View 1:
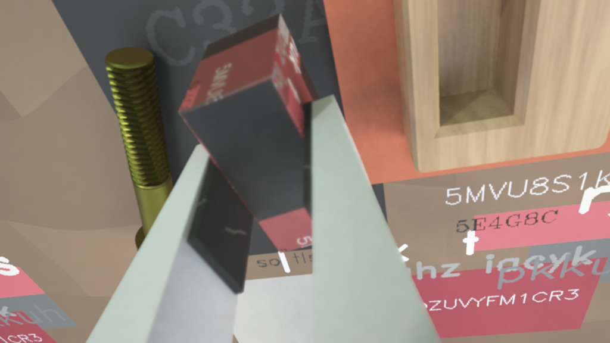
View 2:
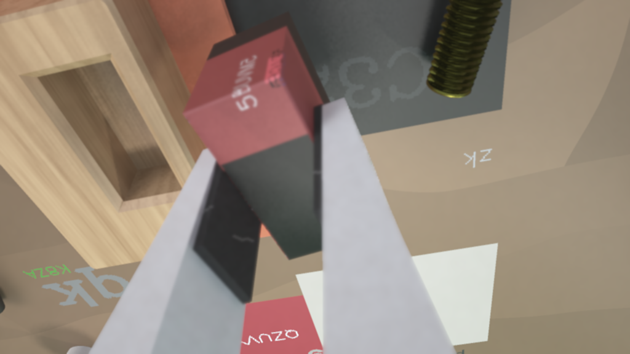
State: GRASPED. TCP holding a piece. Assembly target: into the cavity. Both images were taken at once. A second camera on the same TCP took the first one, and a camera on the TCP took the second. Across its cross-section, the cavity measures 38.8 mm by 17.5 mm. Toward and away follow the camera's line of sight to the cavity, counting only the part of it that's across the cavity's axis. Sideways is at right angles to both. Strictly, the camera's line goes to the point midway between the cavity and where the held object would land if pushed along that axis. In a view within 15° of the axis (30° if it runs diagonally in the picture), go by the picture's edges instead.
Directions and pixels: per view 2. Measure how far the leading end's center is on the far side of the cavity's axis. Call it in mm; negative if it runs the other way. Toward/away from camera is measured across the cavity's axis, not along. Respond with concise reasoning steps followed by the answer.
View 2: leading end at [291, 104], cavity at [115, 144]
View 1: leading end at [282, 102], cavity at [482, 51]
Let g be the gap along the axis, d the offset away from view 2's camera, and s the offset to the right in view 2
s ≈ 34.9 mm
In view 2 it looks -24.6 mm out along the axis: 0.66 g + 0.73 d - 0.17 s = -24.6
In view 1 it looks -39.3 mm across the axis (right is positive): 0.92 d - 0.39 s = -39.3
Solving: g = 2.6 mm, d = -27.9 mm
Final answer: -27.9
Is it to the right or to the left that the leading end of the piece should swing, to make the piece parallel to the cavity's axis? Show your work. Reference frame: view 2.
Leading end at [291, 104]
20 mm back along its center line: [286, 159]
If it were straight, that would be at [290, 159]
The difference has a component of 3.6 px to the left
At about 5.25 px/mm, that's 3.6 / 5.25 = 0.7 mm
Its back end leans asin(0.7 / 20) = 2° that way, so its leading end points to the right
Final answer: left
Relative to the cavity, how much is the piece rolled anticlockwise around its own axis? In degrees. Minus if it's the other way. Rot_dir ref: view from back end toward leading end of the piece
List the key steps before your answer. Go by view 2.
Across its leading end, its midline runs from [258, 117] to [325, 91]
Matched to the cavity, that would run from [255, 111] to [327, 97]
So it's rolled about 11° anticlockwise
Final answer: +11
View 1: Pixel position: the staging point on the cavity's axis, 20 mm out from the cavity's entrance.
[515, 97]
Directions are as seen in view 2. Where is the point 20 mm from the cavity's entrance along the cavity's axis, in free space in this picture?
[84, 200]
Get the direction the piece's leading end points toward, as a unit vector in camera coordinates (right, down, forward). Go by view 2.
[0.00, -0.63, 0.77]
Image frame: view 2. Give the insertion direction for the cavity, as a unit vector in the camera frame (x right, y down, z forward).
[-0.04, -0.64, 0.77]
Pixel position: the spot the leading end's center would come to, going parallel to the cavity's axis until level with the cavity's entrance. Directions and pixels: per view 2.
[291, 97]
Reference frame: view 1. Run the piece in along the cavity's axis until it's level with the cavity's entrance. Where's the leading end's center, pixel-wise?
[283, 96]
